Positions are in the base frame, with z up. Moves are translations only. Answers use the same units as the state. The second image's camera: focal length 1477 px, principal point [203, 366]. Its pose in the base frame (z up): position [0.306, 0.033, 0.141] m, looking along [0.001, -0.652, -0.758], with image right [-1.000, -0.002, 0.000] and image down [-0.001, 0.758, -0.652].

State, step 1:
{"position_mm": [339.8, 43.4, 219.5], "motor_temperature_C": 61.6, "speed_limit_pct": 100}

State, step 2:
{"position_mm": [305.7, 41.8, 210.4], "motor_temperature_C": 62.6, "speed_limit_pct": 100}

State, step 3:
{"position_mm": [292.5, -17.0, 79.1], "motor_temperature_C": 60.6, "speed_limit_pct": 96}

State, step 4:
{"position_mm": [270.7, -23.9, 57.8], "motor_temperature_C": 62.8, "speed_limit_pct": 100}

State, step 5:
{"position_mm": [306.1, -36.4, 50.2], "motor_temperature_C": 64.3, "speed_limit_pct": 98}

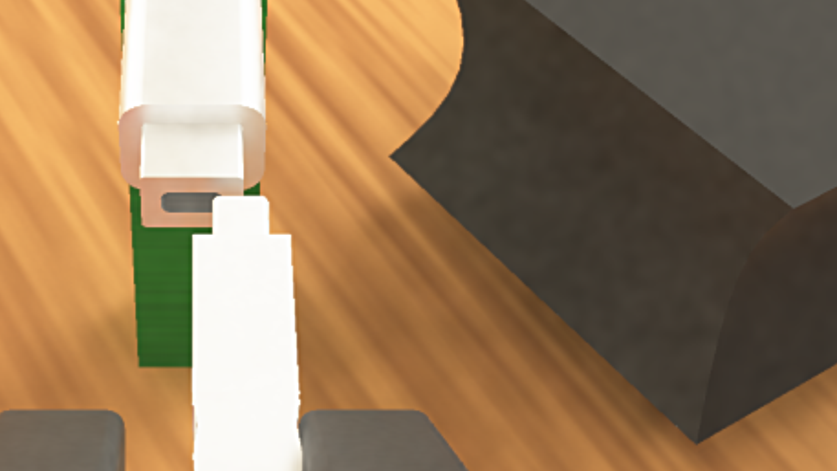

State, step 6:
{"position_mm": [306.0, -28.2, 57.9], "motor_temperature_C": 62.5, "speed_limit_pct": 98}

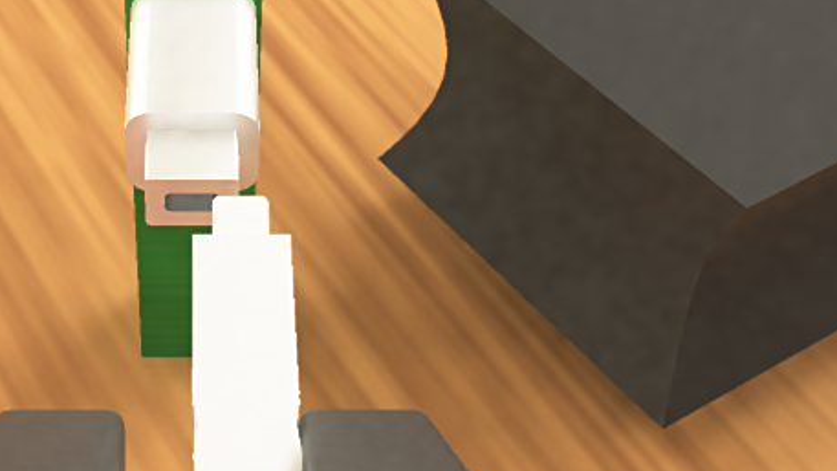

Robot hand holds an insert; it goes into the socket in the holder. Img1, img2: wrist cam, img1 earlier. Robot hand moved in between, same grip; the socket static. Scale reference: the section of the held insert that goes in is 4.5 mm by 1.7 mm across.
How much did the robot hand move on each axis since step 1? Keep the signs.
[-33.8, -71.6, -161.6]

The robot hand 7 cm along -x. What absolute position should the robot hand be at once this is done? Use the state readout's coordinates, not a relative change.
[236.0, -28.2, 57.9]
